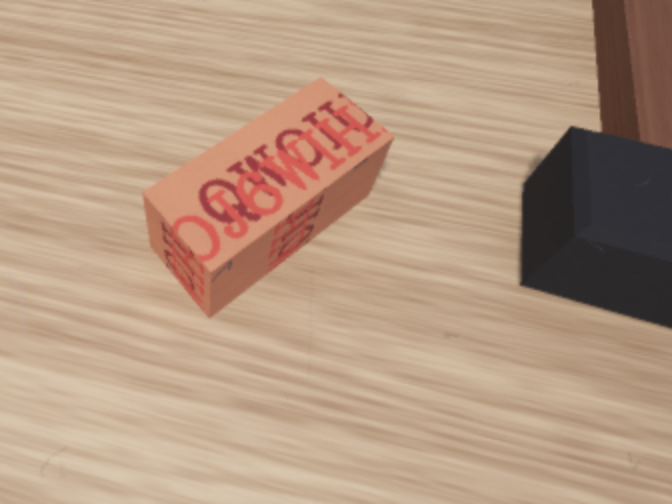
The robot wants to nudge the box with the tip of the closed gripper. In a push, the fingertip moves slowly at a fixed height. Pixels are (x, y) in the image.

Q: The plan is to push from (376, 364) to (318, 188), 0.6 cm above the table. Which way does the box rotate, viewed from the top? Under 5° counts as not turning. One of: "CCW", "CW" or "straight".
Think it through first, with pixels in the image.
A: In the image, it goes mostly up.
The center of mass is at (266, 193). Projected to the push's height, it's at (263, 211).
The push's line passes right of the center of mass.
Pushing up, right of the center of mass, turns it counterclockwise.
Answer: CCW
